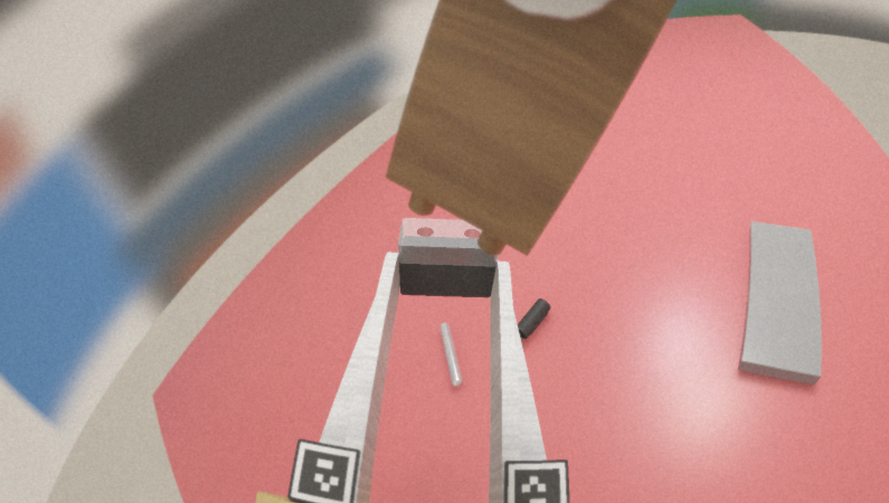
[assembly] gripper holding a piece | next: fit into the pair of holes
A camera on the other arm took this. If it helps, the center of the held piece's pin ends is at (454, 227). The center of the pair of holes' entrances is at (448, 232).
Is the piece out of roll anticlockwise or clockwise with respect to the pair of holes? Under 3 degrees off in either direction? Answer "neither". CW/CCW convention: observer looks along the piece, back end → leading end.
Clockwise
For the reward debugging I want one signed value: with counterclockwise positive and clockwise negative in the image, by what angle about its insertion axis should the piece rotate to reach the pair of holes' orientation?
24°
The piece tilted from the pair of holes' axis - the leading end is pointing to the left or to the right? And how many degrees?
15 degrees left
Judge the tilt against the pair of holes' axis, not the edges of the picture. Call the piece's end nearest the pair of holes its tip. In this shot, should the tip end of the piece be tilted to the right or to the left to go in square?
It should be tilted to the right.
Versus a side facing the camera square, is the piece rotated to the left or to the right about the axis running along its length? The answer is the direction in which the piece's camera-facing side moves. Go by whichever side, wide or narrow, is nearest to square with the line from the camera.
Left
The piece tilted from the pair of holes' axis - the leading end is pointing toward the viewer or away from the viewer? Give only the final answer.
Away
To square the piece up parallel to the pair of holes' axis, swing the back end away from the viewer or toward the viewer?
Away
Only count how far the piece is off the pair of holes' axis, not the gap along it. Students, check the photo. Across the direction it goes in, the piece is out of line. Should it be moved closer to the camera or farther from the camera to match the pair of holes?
Farther
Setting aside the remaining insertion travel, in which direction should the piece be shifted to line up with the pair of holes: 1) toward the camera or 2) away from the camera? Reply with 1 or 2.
2
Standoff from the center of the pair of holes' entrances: 29.4 mm
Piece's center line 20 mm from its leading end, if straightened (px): (461, 138)
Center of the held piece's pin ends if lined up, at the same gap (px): (454, 155)
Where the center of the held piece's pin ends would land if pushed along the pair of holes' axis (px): (447, 320)
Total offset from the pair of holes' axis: 41.8 mm
